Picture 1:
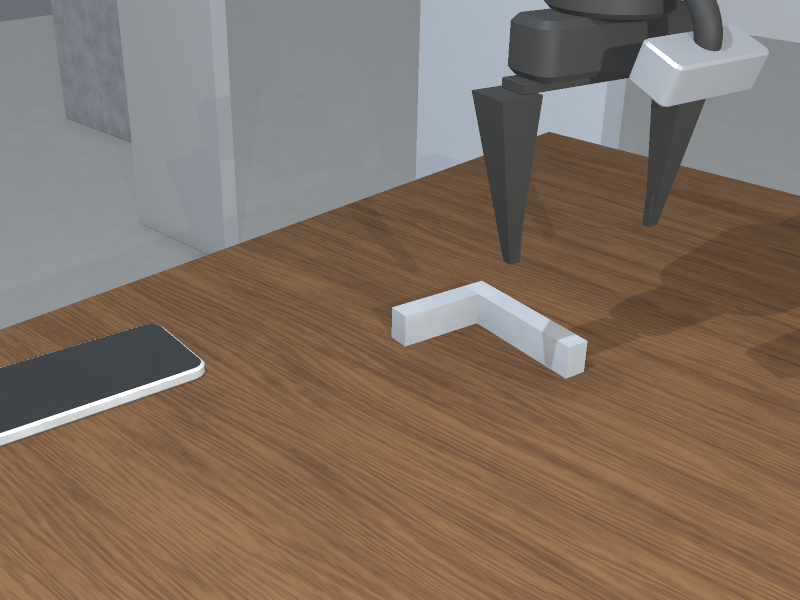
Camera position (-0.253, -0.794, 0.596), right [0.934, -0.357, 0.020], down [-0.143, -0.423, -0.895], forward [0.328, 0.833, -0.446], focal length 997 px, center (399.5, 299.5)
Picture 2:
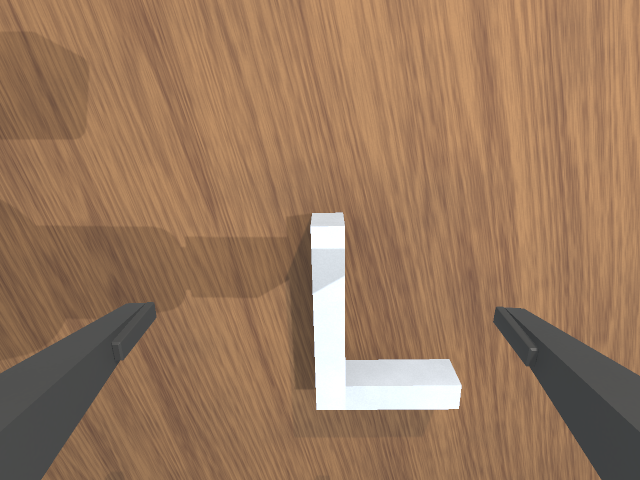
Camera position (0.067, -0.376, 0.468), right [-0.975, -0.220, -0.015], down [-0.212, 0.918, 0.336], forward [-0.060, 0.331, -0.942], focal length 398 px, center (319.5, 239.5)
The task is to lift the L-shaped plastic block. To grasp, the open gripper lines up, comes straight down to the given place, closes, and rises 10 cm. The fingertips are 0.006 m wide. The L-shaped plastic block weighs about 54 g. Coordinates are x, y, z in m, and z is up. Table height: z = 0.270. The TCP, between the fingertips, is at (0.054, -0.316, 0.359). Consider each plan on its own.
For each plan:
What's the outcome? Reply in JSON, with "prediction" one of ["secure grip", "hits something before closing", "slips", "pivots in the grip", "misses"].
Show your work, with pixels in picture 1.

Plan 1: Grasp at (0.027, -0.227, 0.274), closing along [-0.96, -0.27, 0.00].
Open fingertips: (416, 331) and (528, 293)
Their height above the table: 0.004 m
Way in: a finger hits the L-shaped plastic block at (416, 309).
Answer: {"prediction": "hits something before closing"}

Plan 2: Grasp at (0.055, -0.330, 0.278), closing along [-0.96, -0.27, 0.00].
Open fingertips: (522, 394) and (639, 346)
Their height above the table: 0.008 m
Way in: clear.
Between the pads: nothing. They close 0.005 m to the side of it.
Answer: {"prediction": "misses"}

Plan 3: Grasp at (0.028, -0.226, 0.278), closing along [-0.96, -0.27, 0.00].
Open fingertips: (417, 325) and (529, 288)
Their height above the table: 0.008 m
Way in: a finger hits the L-shaped plastic block at (417, 308).
Answer: {"prediction": "hits something before closing"}
